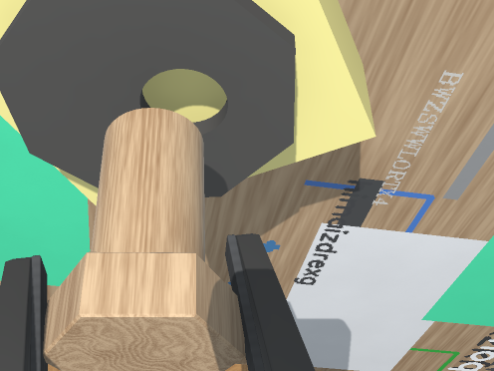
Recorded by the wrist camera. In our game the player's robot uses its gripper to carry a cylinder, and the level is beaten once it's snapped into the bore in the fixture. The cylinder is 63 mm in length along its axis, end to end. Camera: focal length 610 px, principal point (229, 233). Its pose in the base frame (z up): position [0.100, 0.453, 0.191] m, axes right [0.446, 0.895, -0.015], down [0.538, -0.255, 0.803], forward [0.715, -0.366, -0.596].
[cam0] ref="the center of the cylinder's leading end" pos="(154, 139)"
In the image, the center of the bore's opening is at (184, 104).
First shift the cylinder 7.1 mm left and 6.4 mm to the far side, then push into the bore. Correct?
Not yet. That move goes the wrong way. Swing the cylinder's tail end 3° left, pivoting on its leading end. Shift the cylinder 7.1 mm right and 6.4 mm to the far side. Then guide it straight in.
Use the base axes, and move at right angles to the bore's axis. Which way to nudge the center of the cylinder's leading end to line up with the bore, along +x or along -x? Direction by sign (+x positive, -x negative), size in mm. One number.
+9.4
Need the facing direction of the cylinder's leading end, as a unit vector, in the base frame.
[-0.02, -0.04, -1.00]
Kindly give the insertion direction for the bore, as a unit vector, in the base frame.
[0.00, 0.00, -1.00]
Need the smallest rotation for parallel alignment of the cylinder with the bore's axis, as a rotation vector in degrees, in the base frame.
[2, -1, 0]
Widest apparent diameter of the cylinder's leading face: 83 px
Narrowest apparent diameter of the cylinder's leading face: 59 px
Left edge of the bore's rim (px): (139, 99)
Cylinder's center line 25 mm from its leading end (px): (150, 213)
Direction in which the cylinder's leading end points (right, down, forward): [-0.03, -0.80, 0.59]
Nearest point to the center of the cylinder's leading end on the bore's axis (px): (179, 159)
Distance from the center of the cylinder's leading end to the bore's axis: 9.6 mm
